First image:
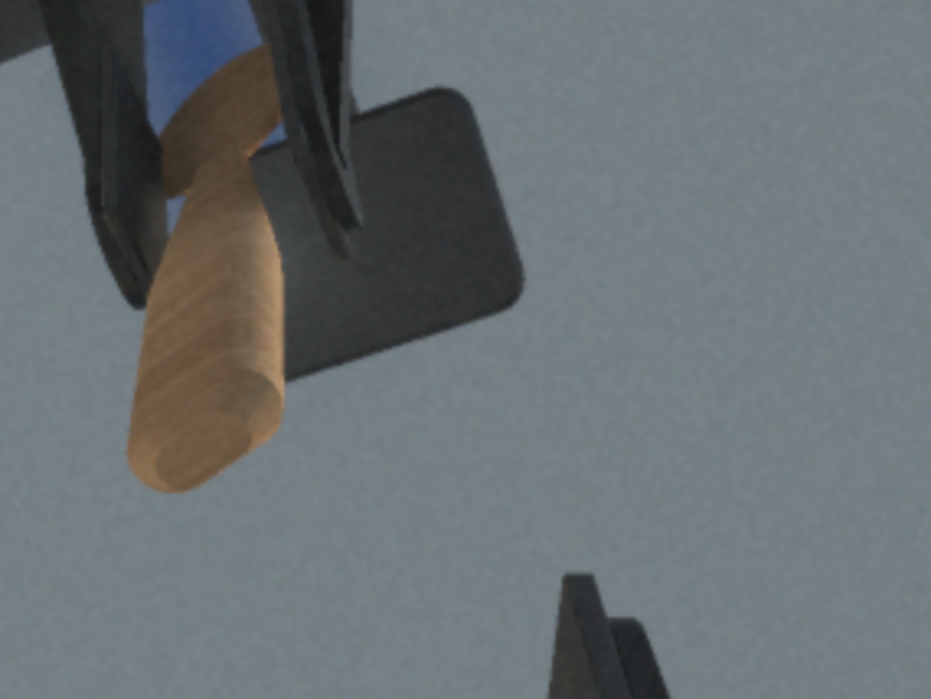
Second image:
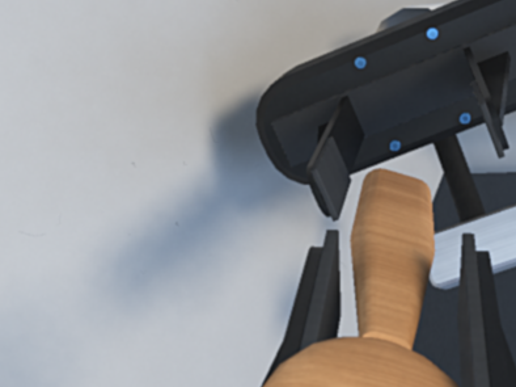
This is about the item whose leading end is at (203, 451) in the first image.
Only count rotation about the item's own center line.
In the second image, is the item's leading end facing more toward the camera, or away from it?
away

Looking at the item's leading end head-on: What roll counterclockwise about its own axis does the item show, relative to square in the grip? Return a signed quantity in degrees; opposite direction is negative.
16

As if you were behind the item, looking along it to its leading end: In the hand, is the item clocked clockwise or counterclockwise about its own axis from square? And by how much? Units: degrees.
16° clockwise

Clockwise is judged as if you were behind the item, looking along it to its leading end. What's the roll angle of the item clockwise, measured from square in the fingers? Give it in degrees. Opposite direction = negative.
16
